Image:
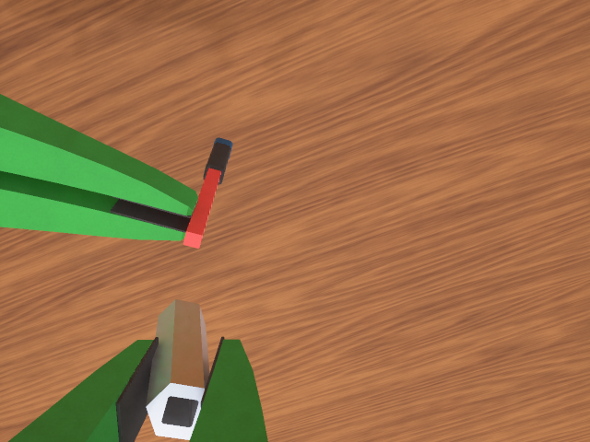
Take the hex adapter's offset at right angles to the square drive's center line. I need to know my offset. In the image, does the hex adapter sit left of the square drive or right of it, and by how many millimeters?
Right of it, 4.5 mm
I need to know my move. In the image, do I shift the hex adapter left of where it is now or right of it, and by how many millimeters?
Left of it, 4.5 mm
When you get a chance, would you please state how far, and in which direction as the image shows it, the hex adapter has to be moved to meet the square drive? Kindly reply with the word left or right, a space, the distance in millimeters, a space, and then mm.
left 4.5 mm
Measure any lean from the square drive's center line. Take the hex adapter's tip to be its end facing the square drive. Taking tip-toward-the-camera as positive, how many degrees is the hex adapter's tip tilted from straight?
-19.3 degrees
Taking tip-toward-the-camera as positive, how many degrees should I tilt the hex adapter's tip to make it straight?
19.3 degrees
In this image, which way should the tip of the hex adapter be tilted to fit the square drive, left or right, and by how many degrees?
Right, 5.3 degrees
